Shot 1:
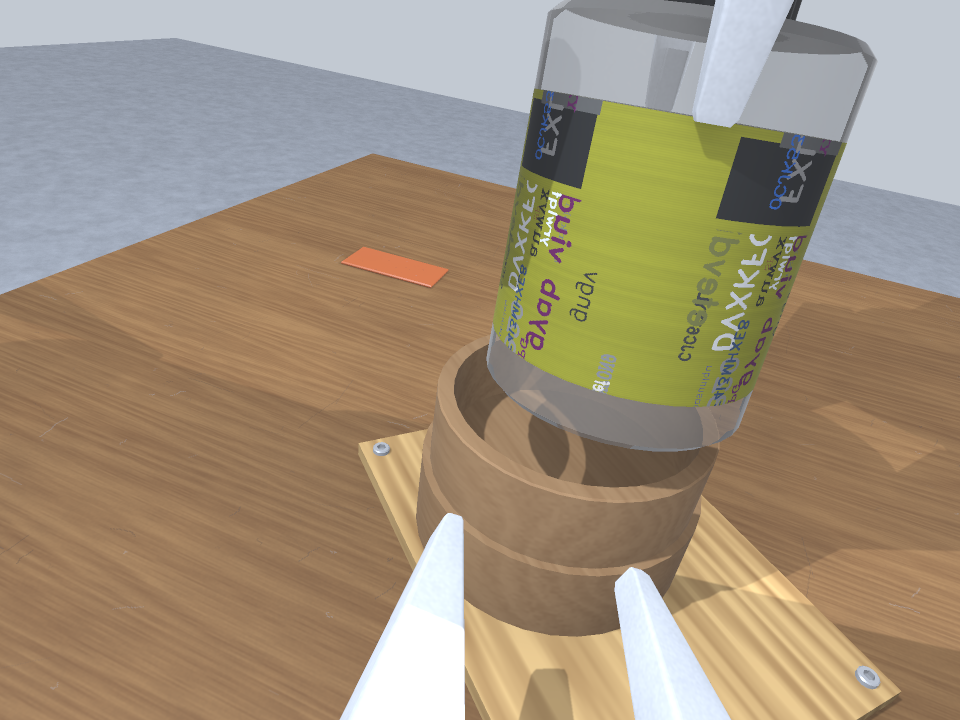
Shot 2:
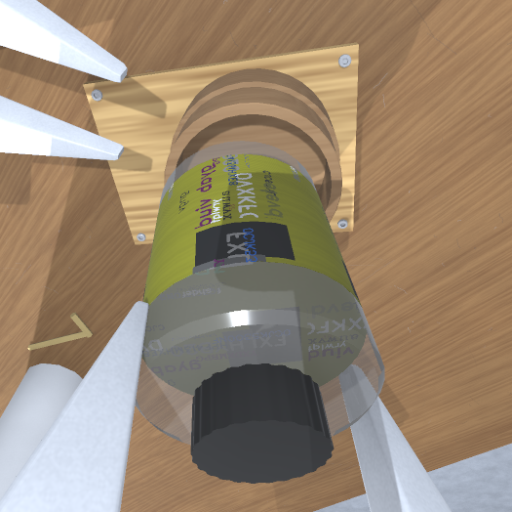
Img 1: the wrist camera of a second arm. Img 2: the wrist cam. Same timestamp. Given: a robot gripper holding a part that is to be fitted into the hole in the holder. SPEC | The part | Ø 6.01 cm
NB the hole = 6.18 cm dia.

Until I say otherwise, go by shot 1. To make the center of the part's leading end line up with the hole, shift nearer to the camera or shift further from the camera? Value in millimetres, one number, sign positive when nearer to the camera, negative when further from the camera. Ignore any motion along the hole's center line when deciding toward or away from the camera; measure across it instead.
-1.0
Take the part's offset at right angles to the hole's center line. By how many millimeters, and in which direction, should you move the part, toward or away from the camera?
1.0 mm away from the camera
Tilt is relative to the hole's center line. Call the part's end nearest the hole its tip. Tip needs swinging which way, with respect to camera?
Away from the camera.
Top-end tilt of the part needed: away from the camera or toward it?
The top end needs tilting 8° toward the camera.
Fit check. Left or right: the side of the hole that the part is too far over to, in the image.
Right
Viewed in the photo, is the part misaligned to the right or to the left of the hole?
Right
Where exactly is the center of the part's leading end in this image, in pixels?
(608, 385)
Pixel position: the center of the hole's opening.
(577, 398)
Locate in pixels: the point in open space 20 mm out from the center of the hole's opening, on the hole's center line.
(595, 329)
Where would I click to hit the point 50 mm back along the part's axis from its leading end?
(667, 172)
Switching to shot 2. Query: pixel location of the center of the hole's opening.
(250, 191)
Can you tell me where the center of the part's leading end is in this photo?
(237, 209)
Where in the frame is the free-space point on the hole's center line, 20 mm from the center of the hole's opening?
(248, 218)
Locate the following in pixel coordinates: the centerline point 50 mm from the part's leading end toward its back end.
(247, 310)
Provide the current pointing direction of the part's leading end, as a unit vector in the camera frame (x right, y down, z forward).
[-0.01, -0.60, 0.80]
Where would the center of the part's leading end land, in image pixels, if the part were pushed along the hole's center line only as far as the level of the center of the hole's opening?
(239, 200)
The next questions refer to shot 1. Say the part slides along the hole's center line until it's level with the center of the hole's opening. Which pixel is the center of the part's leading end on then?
(602, 407)
